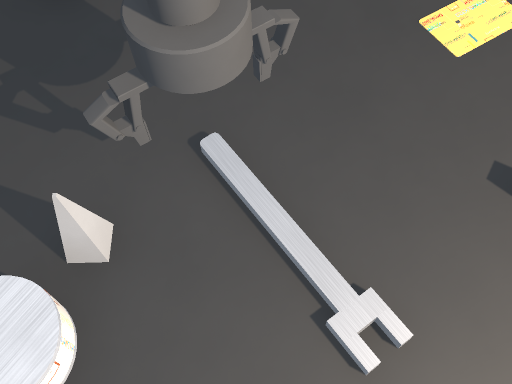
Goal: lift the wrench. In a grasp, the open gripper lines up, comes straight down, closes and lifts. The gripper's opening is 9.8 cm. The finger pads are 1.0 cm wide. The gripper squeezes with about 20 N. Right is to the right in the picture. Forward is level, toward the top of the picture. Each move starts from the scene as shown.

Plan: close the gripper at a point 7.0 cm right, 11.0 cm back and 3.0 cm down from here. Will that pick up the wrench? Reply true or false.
true

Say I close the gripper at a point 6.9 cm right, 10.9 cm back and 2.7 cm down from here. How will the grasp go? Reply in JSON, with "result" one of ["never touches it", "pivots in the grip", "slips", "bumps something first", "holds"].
{"result": "holds"}

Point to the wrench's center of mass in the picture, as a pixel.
(297, 245)

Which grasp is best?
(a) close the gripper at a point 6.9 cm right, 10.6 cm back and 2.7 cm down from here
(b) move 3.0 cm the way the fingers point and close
(a)

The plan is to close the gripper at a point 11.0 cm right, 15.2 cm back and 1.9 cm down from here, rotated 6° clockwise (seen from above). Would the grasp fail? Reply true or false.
true

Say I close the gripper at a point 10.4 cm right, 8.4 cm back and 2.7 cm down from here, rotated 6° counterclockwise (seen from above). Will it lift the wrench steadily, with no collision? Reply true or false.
false

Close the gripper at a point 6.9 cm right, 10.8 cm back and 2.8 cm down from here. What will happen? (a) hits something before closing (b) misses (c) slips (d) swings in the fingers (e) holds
e

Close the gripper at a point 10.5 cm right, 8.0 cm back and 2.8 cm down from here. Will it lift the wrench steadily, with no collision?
No

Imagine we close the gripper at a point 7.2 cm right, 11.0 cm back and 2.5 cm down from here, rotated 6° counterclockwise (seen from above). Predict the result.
It's held firmly, and lifts cleanly.

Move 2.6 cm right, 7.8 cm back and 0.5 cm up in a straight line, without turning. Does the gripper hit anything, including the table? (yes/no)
no

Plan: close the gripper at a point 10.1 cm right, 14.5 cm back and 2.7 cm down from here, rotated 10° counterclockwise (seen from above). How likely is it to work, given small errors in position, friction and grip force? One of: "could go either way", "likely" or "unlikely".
could go either way

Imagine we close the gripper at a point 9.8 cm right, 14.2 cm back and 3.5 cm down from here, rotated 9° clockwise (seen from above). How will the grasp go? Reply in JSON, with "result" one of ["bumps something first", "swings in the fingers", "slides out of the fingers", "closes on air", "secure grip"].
{"result": "bumps something first"}

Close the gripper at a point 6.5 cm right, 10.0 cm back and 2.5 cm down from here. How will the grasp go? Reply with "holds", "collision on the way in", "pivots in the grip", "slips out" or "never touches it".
holds

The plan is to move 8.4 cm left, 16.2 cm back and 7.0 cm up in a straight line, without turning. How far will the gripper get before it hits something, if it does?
About 6.7 cm
